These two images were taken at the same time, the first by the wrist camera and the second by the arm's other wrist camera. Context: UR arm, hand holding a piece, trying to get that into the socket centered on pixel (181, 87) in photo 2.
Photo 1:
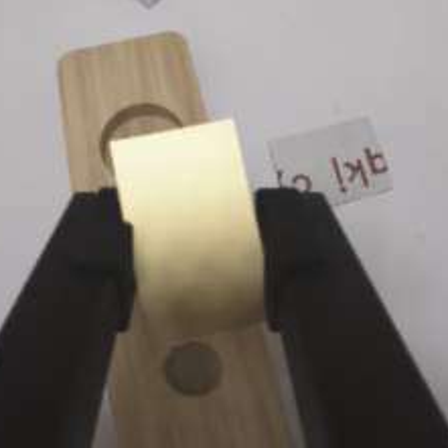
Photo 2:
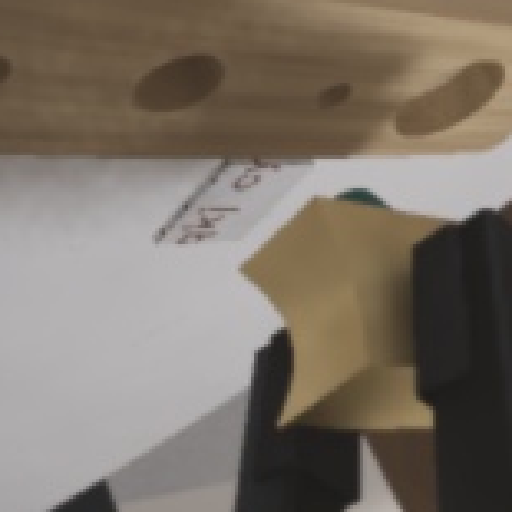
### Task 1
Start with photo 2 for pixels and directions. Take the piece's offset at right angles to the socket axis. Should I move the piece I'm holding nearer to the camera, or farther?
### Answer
I should move it nearer.
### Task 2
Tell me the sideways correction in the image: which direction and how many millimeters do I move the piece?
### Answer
Left, 17.2 mm
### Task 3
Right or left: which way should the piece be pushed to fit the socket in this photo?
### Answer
It should be pushed to the left.
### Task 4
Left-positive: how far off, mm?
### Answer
-17.2 mm
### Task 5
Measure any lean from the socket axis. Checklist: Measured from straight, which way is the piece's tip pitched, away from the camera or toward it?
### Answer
The tip is pitched 10° away from the camera.
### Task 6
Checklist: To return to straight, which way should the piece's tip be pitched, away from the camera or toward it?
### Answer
The tip should be pitched 10° toward the camera.
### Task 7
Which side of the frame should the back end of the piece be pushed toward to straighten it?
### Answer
Right
